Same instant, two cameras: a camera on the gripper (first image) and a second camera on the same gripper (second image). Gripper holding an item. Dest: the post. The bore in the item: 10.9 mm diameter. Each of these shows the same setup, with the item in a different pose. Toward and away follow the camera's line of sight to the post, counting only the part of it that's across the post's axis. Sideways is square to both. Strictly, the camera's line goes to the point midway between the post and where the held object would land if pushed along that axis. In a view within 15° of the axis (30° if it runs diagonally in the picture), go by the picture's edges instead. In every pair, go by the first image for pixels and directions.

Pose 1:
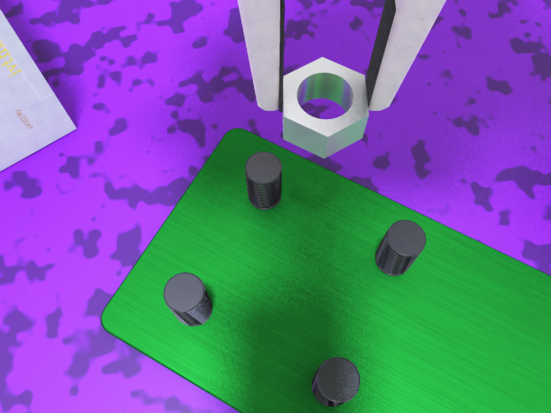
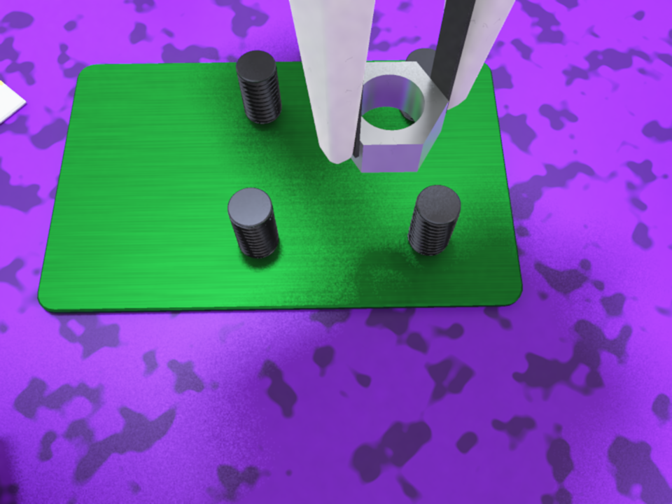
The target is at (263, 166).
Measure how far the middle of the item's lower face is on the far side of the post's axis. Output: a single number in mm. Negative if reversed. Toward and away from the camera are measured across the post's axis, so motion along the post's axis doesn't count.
-4.2
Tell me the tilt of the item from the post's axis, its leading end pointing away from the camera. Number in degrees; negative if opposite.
0
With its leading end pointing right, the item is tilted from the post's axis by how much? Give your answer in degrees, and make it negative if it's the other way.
0
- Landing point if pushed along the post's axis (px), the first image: (312, 183)

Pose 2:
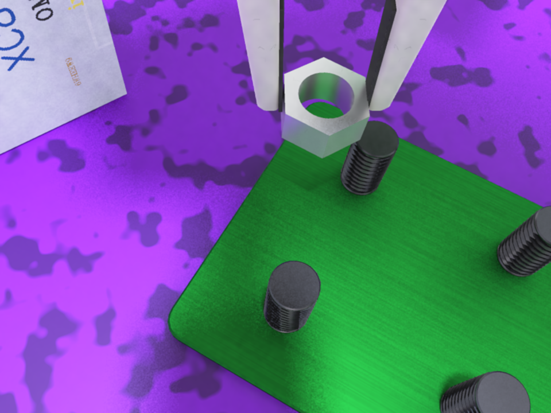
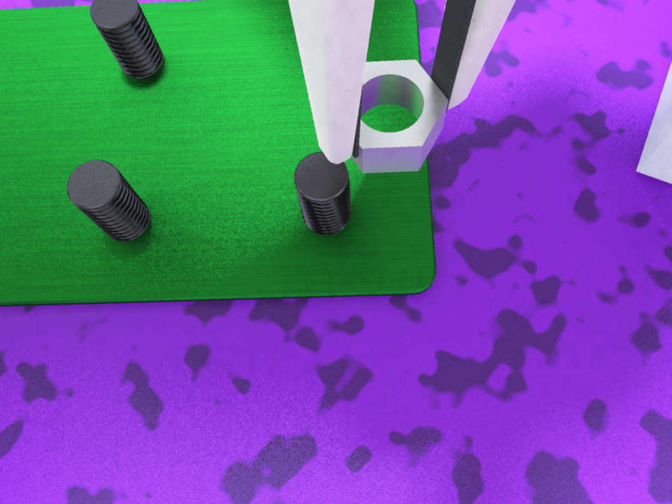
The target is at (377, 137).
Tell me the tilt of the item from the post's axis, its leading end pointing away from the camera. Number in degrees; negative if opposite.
+2
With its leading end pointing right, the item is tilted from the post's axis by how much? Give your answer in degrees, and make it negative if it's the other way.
-1
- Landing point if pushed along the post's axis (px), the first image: (316, 132)

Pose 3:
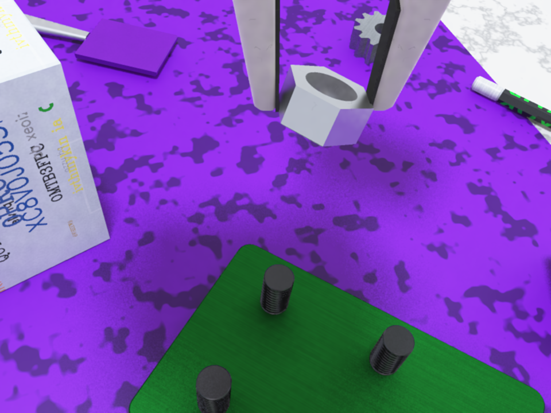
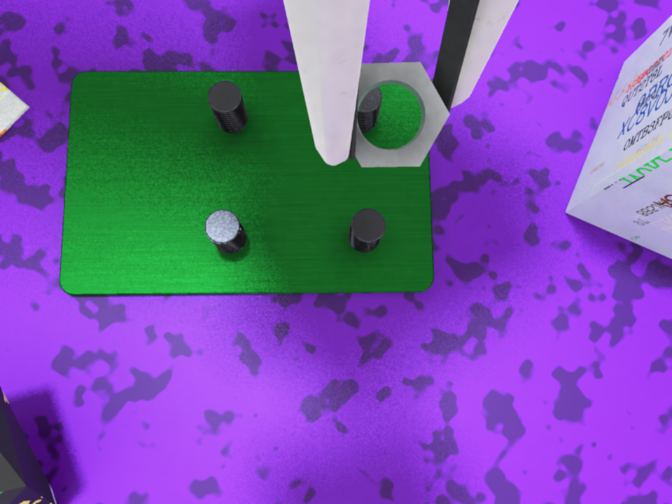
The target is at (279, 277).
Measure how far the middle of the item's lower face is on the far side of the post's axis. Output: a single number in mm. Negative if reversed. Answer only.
-3.9
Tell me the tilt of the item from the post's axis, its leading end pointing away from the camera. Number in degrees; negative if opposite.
-18
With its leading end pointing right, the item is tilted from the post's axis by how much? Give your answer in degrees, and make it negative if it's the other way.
-11
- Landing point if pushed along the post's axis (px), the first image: (279, 288)

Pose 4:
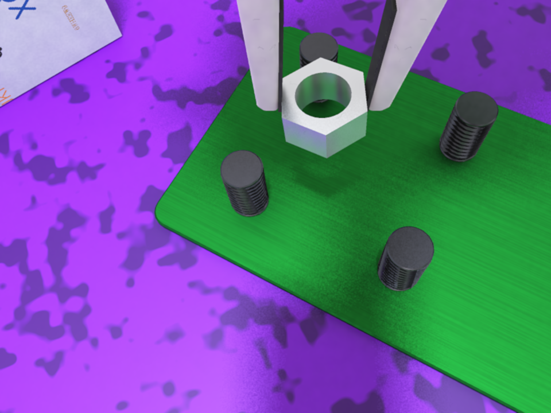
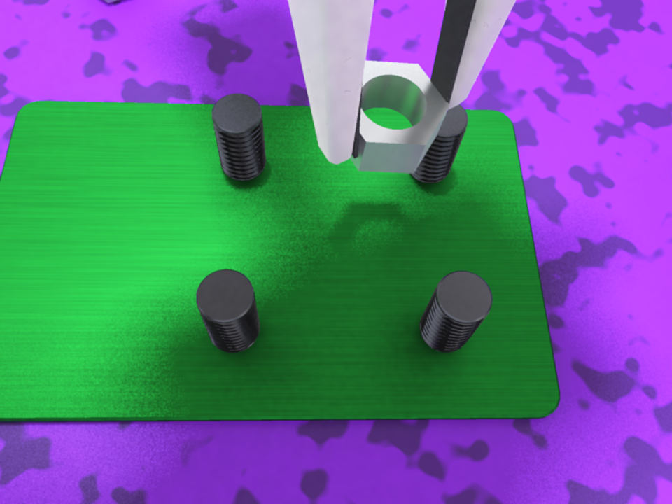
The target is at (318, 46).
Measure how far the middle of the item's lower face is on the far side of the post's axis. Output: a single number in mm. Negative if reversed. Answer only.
-28.8
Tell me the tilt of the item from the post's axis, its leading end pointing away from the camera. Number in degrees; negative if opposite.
-2
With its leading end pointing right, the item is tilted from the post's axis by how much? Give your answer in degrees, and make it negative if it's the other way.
+3
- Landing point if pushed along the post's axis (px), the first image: (323, 148)

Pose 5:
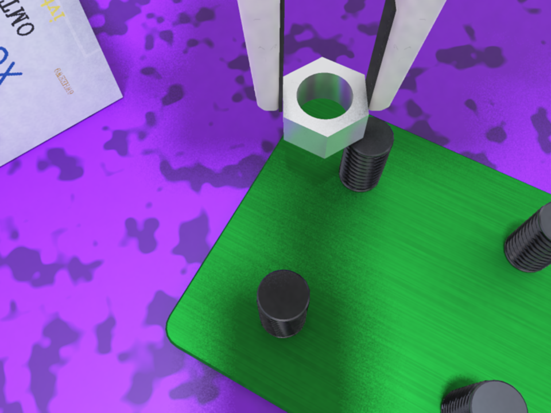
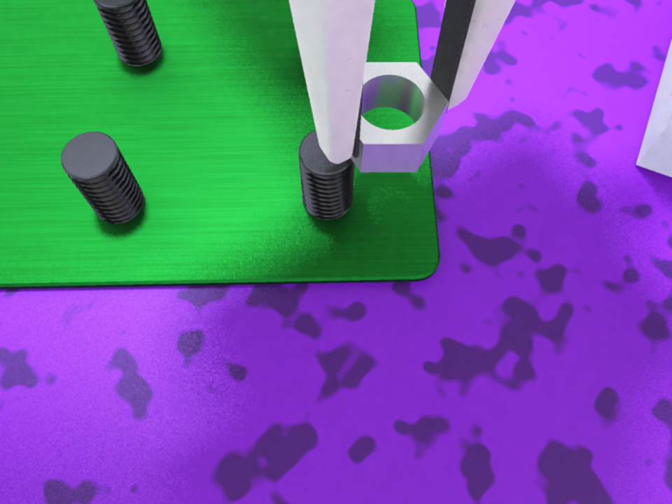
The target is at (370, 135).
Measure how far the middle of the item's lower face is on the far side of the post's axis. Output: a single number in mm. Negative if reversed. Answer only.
+0.4
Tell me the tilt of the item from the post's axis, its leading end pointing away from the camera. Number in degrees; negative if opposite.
0
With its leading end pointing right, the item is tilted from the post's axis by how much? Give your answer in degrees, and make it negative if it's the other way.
+1
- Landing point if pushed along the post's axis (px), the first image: (321, 123)

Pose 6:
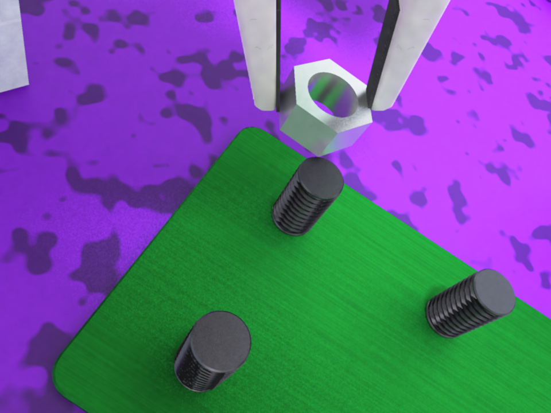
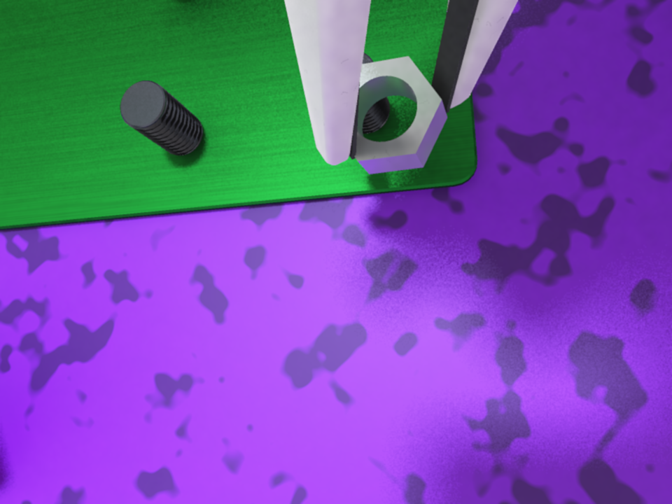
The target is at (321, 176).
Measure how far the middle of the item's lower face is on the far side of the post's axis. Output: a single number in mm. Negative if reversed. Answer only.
+10.7
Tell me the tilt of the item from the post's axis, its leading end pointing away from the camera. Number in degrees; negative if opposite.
-2
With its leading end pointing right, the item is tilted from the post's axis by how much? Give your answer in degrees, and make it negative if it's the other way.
-3
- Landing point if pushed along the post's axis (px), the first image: (313, 122)
